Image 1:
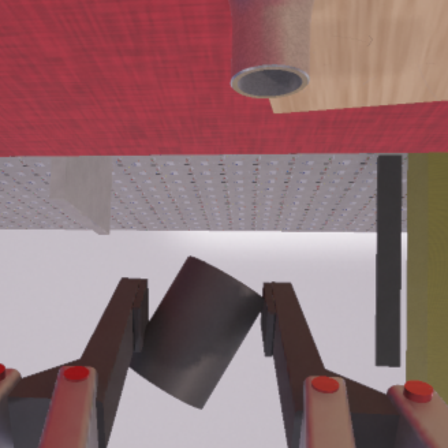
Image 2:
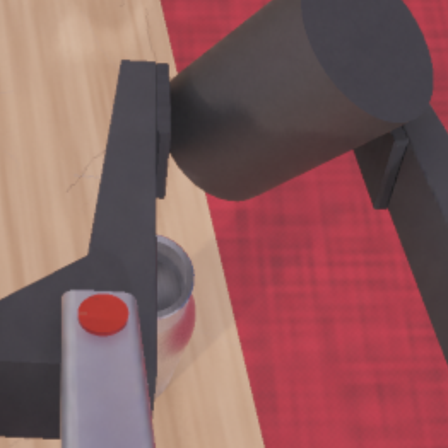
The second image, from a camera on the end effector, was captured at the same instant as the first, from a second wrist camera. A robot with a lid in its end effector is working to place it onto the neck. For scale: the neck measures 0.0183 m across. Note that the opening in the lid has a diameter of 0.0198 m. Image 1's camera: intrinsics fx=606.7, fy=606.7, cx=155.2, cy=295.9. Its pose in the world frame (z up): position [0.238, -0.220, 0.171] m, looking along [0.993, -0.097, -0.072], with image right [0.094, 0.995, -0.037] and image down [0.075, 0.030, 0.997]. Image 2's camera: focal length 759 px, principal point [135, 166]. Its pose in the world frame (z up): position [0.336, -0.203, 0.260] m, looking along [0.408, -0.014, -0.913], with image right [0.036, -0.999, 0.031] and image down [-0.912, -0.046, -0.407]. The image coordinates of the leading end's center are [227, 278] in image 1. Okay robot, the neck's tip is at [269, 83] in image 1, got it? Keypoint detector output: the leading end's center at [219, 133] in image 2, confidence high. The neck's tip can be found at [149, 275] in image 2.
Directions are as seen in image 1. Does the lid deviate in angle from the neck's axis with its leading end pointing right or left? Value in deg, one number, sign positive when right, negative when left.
+29.1
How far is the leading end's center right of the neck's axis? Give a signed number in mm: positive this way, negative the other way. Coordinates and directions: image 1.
-8.8
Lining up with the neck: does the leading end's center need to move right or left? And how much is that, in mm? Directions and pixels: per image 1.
Right, 8.8 mm
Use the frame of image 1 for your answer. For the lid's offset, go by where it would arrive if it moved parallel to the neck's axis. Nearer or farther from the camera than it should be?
farther
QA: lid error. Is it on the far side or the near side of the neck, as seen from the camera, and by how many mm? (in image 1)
Far side, 9.8 mm
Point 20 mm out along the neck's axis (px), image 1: [267, 167]
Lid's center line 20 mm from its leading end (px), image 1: [185, 347]
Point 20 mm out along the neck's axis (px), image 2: [155, 244]
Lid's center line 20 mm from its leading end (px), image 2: [310, 76]
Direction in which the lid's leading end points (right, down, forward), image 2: [-0.51, 0.34, 0.79]
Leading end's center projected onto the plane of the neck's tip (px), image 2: [191, 229]
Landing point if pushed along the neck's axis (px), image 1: [232, 100]
